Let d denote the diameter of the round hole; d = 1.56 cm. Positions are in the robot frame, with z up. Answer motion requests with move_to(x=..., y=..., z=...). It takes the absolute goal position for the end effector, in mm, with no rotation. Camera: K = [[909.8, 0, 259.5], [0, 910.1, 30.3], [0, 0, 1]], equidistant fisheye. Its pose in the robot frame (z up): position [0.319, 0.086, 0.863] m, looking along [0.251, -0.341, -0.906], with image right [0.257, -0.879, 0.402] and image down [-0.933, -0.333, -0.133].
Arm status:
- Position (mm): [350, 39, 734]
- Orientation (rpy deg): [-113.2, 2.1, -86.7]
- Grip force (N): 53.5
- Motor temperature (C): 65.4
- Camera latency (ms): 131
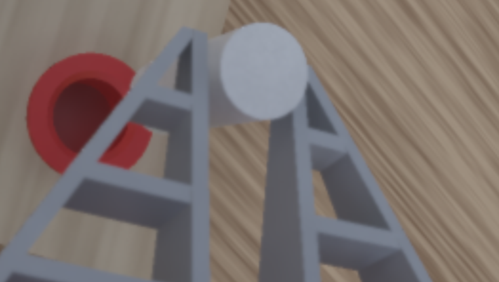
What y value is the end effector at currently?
39 mm
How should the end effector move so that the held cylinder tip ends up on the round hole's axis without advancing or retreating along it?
move_to(x=344, y=48, z=734)
